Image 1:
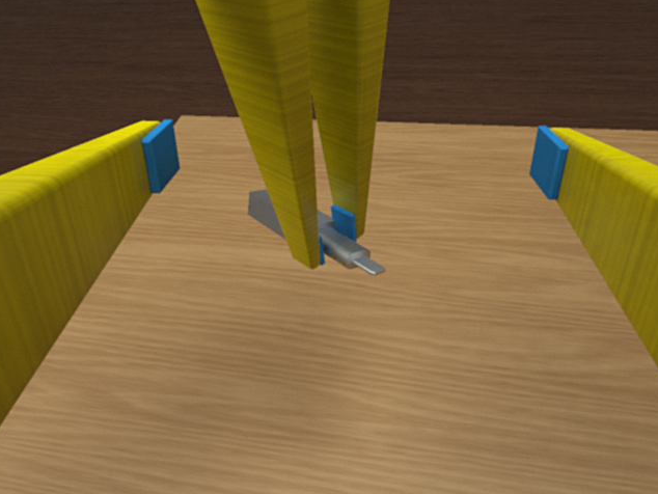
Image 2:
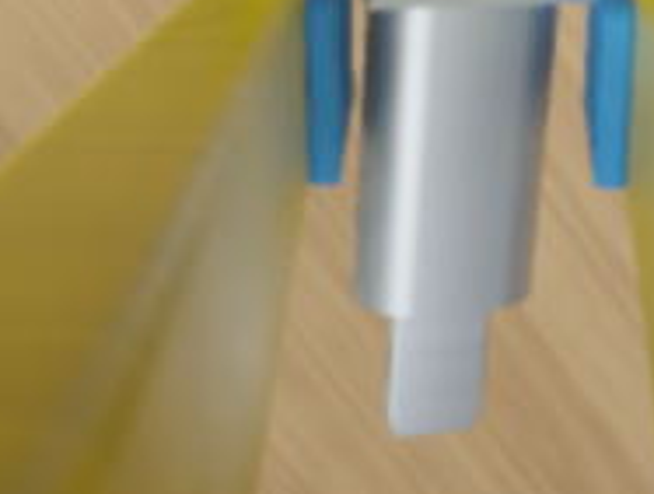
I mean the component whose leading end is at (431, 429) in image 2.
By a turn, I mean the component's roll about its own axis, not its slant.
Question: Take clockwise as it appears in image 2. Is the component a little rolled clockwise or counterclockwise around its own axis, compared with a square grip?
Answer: Counterclockwise
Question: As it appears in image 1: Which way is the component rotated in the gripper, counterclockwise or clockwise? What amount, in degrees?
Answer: 18 deg clockwise
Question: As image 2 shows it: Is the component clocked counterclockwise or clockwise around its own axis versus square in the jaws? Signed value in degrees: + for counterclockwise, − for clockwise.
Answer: 18
